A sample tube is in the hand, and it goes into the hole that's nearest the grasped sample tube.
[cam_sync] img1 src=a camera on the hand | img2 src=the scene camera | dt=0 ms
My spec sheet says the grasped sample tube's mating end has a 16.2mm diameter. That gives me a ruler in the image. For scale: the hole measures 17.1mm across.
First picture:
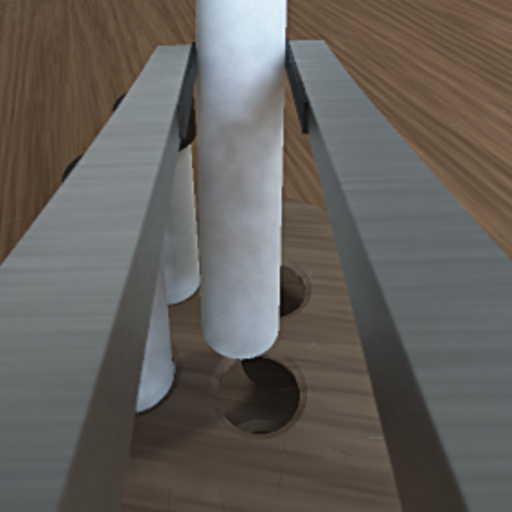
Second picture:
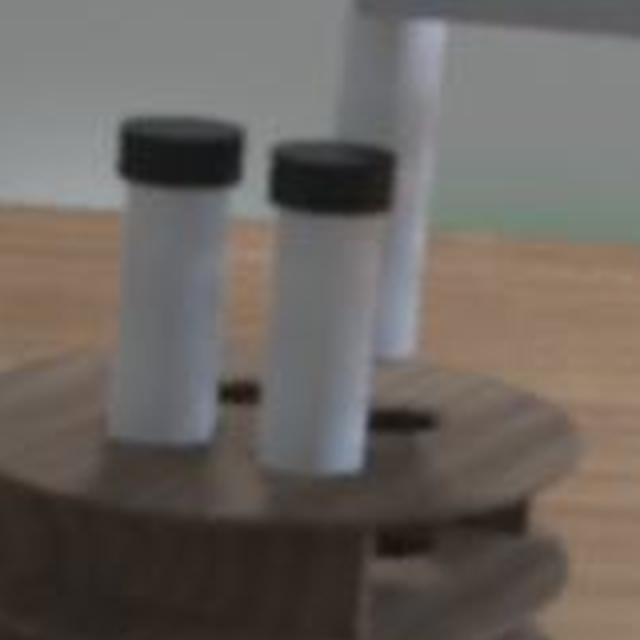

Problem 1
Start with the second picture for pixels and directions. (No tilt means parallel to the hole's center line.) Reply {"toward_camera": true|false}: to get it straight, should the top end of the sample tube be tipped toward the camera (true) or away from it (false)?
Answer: {"toward_camera": true}
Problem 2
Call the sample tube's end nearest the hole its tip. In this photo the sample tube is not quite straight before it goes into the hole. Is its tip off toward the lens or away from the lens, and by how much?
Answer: Toward the lens, 2°
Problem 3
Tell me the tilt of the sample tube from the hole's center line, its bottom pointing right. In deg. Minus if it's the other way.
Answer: -1
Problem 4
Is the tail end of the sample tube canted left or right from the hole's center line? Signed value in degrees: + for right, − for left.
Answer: +1
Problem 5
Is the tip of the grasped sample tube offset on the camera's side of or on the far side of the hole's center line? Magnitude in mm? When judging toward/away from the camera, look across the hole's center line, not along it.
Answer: Camera's side, 2 mm
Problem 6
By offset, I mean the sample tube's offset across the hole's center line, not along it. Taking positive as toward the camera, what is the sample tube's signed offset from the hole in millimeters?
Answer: +2 mm
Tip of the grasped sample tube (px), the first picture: (239, 327)
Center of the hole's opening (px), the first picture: (258, 388)
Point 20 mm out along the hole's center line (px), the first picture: (255, 309)
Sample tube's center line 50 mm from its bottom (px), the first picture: (240, 111)
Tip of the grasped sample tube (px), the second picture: (362, 354)
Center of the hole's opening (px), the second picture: (388, 416)
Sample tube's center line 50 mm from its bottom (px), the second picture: (391, 58)
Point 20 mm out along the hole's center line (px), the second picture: (398, 301)
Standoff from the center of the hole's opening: 11 mm
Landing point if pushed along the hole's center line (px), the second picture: (357, 418)
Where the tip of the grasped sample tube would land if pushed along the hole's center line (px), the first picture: (241, 368)
